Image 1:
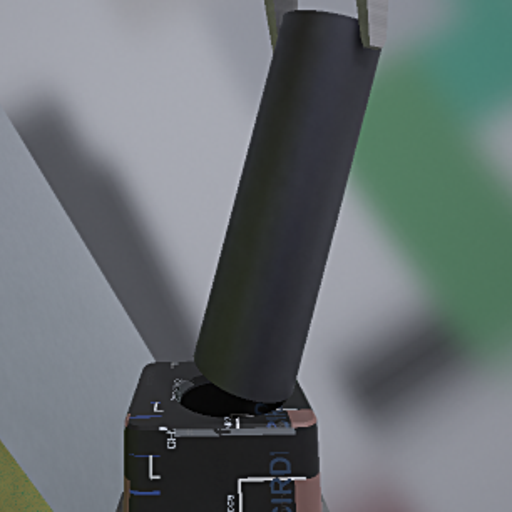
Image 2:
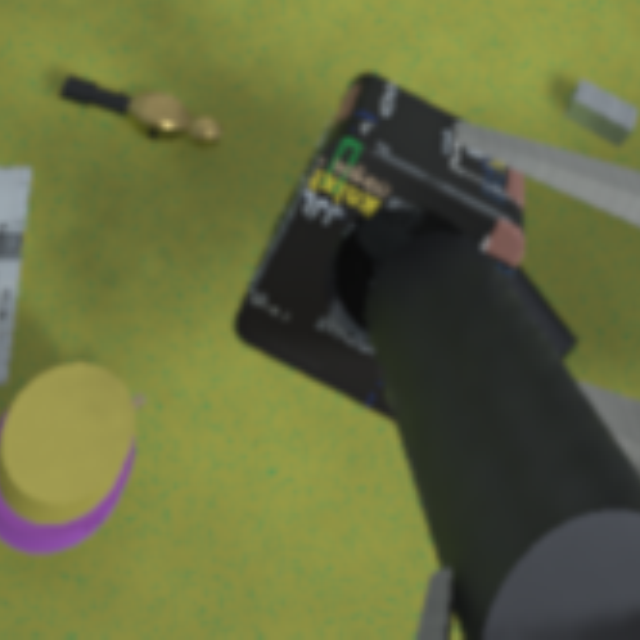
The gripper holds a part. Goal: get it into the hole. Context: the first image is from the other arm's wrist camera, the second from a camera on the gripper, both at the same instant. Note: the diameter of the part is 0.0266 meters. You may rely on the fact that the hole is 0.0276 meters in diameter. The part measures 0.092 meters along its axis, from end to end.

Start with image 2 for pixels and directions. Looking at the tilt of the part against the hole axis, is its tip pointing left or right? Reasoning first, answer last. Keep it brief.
Tip at [435, 306]
50 mm back along its center line: [502, 443]
If it were straight, that would be at [409, 514]
The difference has a component of 81.2 px right
At about 7.03 px/mm, that's 81.2 / 7.03 = 11.6 mm
Its tail end leans asin(11.6 / 50) = 13° that way, so its tip points left
Answer: Left
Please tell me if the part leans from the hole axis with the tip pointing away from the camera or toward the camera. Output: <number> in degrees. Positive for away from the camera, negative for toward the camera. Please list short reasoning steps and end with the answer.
Tip at [435, 306]
50 mm back along its center line: [502, 443]
If it were straight, that would be at [409, 514]
The difference has a component of 71.2 px toward the camera
At about 6.82 px/mm, that's 71.2 / 6.82 = 10.4 mm
Its tail end leans asin(10.4 / 50) = 12° that way, so its tip points away from the camera
Answer: +12
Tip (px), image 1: [243, 369]
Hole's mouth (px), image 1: [231, 392]
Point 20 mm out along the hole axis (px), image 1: [229, 313]
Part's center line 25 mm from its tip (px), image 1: [267, 275]
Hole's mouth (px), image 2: [401, 279]
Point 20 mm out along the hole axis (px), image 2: [389, 343]
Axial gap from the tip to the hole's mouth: 7.9 mm
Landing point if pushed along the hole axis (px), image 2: [438, 283]
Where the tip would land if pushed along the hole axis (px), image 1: [244, 402]
